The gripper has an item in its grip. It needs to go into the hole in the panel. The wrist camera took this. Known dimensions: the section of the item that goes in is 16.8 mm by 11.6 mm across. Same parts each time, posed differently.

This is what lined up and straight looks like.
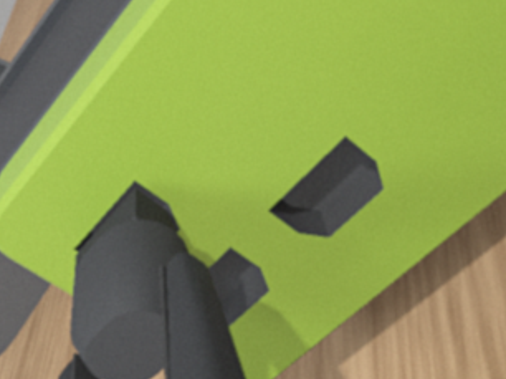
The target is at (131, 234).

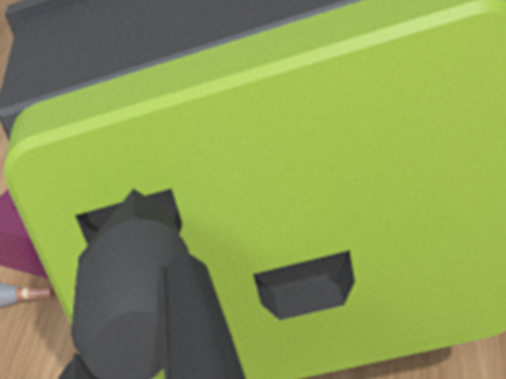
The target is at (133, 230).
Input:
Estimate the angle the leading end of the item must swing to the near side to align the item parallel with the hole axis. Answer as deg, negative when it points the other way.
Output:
0
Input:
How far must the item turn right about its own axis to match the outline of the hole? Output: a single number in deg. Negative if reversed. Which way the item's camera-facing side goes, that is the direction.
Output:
38
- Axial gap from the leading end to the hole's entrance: 2 mm

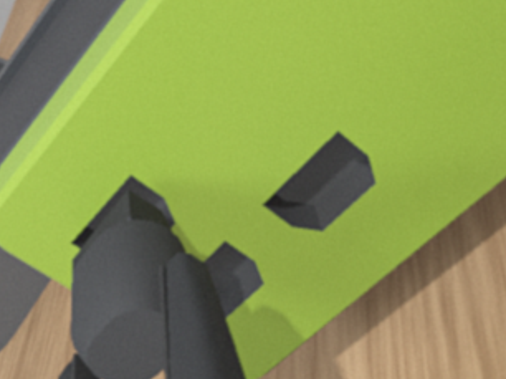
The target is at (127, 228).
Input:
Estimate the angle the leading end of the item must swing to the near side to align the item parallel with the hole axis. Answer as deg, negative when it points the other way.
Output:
1
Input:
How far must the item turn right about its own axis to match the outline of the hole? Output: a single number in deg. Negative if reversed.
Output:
2
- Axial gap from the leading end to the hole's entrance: 4 mm

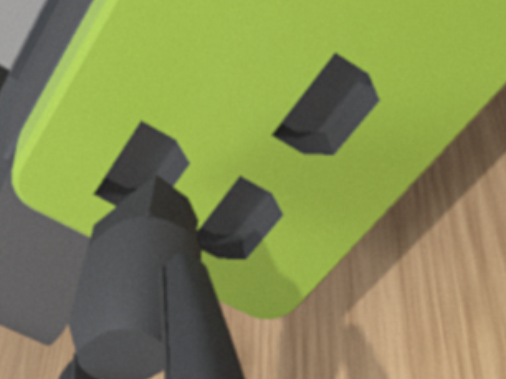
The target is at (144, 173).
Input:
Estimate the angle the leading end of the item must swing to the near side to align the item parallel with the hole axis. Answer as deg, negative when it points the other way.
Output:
-13
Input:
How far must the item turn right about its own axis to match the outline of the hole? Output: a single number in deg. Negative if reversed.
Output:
-9
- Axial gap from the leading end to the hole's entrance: 18 mm

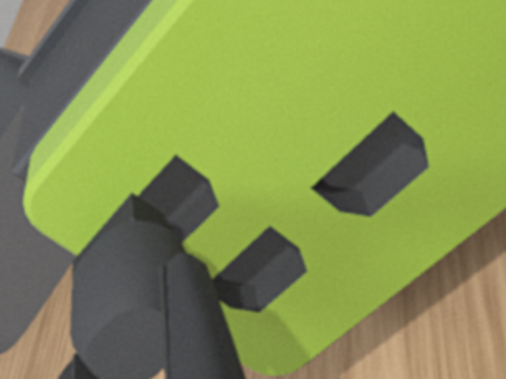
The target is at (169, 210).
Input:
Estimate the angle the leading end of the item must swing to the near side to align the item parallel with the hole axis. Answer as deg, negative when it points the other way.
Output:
2
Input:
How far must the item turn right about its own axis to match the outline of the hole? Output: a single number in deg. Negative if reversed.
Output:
1
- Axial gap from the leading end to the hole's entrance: 2 mm

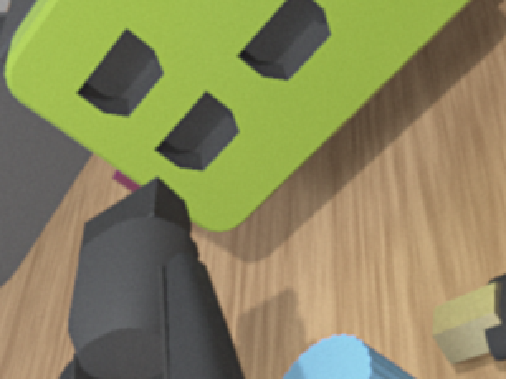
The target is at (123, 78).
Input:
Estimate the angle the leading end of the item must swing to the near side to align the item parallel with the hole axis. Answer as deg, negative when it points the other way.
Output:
-12
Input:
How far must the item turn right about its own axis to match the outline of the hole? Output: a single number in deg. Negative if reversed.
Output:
-9
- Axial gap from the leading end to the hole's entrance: 50 mm

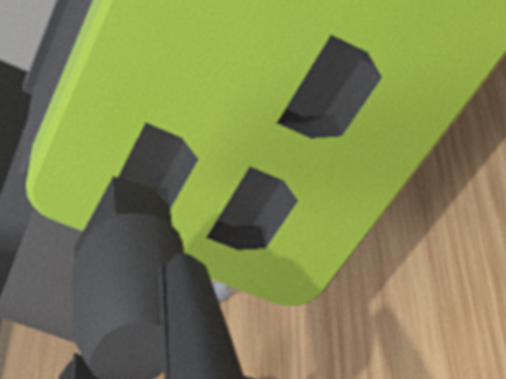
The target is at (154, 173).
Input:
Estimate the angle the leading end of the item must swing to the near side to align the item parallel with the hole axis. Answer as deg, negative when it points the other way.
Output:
-10
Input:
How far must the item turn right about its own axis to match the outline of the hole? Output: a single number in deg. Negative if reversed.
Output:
1
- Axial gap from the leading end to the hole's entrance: 20 mm
